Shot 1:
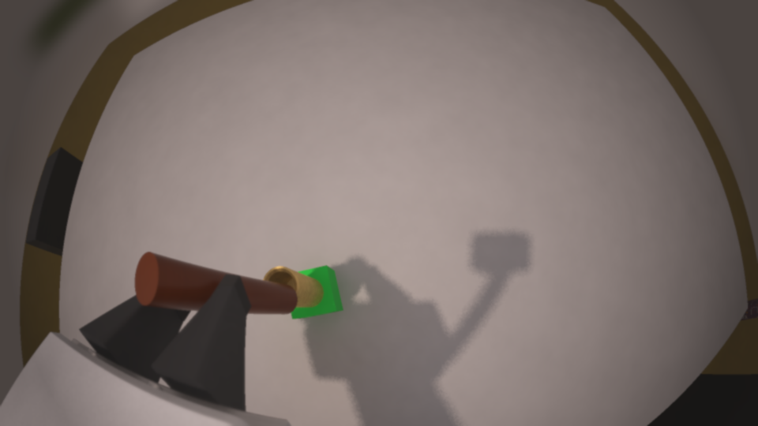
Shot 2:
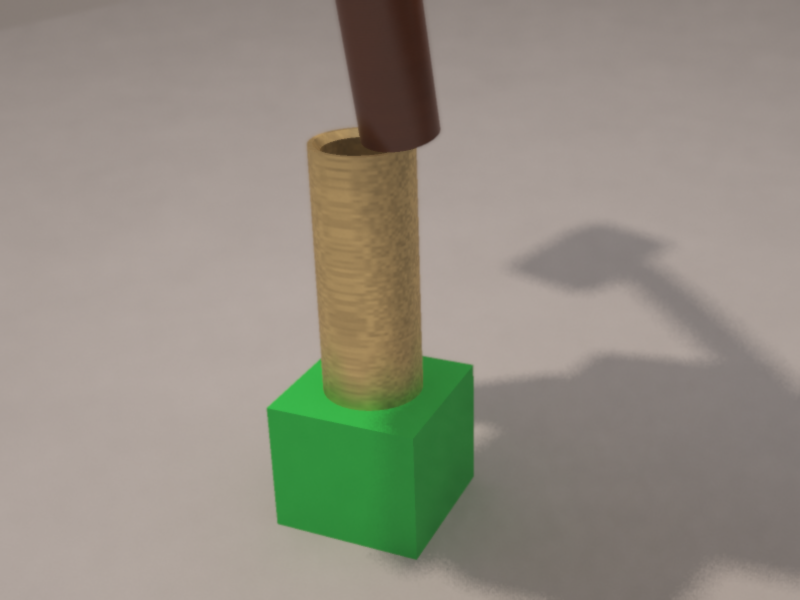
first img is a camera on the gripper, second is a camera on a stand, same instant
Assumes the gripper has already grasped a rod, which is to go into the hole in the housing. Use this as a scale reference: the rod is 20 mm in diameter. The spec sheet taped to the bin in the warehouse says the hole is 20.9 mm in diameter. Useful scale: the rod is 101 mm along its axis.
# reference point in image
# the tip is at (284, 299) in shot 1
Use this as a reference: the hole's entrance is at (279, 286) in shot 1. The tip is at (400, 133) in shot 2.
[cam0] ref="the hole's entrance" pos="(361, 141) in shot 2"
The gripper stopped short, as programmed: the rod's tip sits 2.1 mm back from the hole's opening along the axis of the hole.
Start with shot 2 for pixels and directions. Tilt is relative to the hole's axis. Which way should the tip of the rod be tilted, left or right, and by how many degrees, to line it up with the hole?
Left, 7 degrees
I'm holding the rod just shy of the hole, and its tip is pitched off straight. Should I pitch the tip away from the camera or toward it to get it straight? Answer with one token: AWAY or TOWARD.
TOWARD
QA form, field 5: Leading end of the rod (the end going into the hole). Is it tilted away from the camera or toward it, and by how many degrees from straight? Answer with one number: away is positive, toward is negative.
9°
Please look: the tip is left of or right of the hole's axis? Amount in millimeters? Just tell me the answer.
Right, 9.6 mm
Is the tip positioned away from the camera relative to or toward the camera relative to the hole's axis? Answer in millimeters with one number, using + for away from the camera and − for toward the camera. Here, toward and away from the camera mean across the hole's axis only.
-2.0
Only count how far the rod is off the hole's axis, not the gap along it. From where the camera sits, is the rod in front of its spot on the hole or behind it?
in front
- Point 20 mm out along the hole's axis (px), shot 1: (267, 283)
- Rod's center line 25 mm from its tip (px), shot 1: (261, 297)
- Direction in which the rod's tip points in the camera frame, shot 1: [0.23, 0.32, 0.92]
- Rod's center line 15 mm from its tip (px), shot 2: (391, 76)
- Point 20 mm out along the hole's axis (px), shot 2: (357, 60)
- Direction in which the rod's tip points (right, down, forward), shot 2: [0.15, 0.83, 0.54]
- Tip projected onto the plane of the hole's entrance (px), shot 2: (400, 142)
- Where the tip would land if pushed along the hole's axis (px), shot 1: (285, 299)
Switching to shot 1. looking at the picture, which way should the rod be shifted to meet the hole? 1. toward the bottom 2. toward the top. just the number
2
